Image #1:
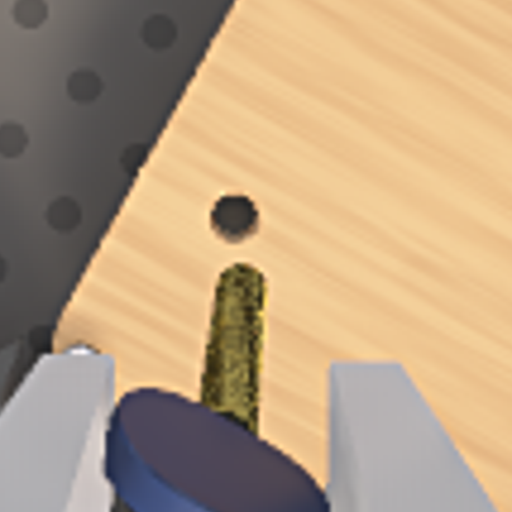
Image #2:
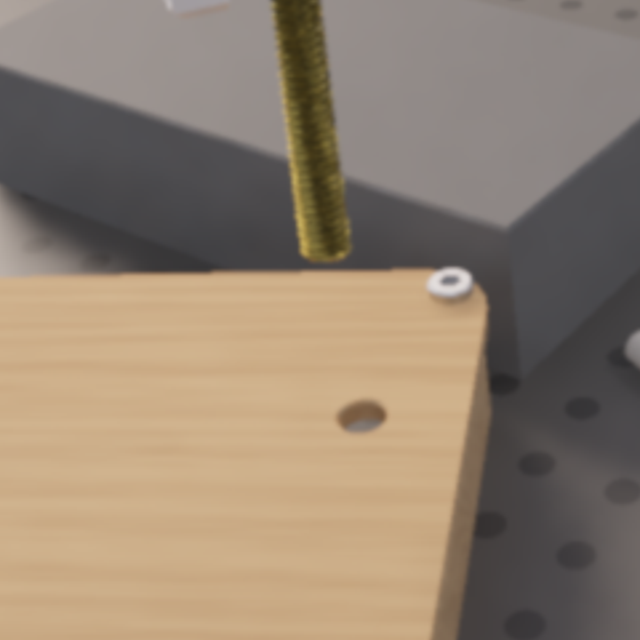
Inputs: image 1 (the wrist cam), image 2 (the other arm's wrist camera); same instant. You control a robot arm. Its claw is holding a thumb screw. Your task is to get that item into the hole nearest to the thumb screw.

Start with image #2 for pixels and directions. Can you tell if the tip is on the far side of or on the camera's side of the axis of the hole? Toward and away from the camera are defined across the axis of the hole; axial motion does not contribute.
Far side
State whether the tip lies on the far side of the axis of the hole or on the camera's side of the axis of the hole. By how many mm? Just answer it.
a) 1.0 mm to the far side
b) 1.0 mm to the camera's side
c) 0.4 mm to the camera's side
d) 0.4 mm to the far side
a
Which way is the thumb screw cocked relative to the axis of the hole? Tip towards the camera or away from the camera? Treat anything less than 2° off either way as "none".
Towards
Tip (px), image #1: (242, 286)
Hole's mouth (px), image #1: (234, 217)
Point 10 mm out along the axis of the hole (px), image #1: (234, 238)
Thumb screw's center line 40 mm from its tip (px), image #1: (220, 474)
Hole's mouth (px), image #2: (362, 415)
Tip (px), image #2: (327, 251)
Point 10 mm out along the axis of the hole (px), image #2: (352, 354)
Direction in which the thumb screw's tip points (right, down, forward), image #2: [0.04, 0.88, 0.46]
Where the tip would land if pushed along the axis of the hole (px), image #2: (353, 412)
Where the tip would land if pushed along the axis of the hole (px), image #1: (240, 226)
